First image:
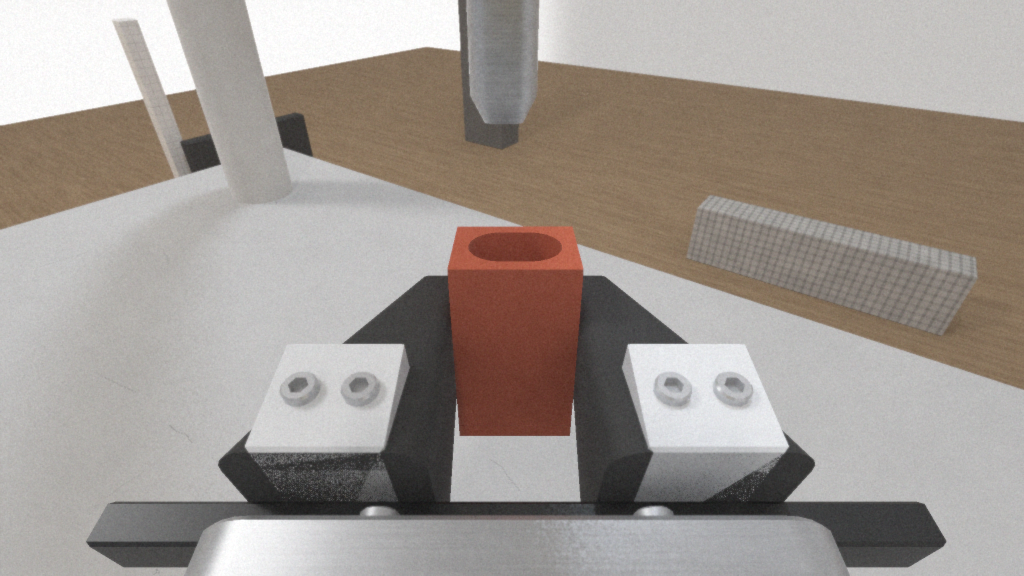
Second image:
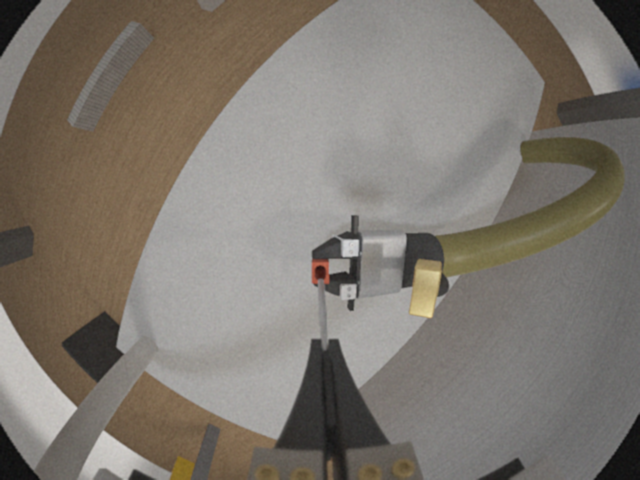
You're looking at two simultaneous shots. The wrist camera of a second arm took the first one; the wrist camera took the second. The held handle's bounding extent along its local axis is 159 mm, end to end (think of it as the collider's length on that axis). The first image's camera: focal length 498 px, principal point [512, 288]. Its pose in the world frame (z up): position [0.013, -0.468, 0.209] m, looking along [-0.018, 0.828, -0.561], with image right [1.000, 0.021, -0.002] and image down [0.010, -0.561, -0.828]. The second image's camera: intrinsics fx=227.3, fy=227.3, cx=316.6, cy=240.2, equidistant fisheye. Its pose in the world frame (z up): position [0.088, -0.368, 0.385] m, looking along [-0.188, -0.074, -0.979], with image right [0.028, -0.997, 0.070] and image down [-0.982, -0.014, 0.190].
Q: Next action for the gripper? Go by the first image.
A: It's lined up and straight, so slide it straight in.
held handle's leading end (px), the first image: [503, 121]
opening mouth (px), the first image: [515, 246]
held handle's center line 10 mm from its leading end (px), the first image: [503, 52]
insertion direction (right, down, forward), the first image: [0.00, 0.86, 0.50]
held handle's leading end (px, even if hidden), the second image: [320, 282]
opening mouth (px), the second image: [320, 273]
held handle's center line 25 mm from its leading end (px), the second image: [321, 293]
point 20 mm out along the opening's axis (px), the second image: [320, 279]
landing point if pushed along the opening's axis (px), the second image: [320, 274]
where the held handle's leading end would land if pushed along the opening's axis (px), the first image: [504, 246]

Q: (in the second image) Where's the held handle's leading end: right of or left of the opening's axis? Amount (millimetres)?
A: 0.0 mm
